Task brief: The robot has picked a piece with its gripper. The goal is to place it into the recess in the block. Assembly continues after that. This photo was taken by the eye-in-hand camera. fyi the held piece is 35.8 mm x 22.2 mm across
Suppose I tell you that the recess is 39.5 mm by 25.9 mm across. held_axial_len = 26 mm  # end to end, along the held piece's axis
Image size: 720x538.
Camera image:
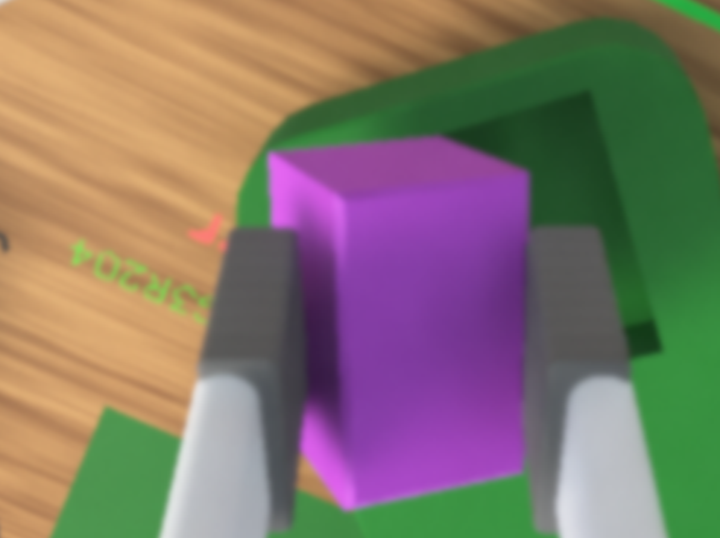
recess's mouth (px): (534, 252)
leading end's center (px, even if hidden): (357, 280)
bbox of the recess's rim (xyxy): [397, 89, 664, 395]
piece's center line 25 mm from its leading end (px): (435, 342)
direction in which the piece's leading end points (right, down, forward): [-0.37, -0.25, 0.90]
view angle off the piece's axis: 26 degrees
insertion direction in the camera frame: [0.09, -0.40, 0.91]
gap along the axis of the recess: 10.0 mm
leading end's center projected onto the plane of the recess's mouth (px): (366, 248)
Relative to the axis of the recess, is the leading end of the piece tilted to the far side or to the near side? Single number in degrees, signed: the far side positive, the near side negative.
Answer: 11
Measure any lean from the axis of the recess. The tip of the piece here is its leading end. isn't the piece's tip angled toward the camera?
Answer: no
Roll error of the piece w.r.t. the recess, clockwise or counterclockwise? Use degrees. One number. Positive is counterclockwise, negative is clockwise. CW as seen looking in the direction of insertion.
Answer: -19
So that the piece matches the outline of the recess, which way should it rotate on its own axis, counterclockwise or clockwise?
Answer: counterclockwise
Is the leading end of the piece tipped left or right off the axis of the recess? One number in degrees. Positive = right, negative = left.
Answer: -26
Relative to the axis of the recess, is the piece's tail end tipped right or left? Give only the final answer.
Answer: right
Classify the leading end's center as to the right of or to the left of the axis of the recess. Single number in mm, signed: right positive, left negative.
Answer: -22.9
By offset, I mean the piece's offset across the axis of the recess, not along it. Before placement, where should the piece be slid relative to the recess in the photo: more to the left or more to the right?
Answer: It should be slid more to the right.
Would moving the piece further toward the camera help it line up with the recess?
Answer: Yes
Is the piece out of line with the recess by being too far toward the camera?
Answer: No
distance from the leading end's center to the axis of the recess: 23.0 mm
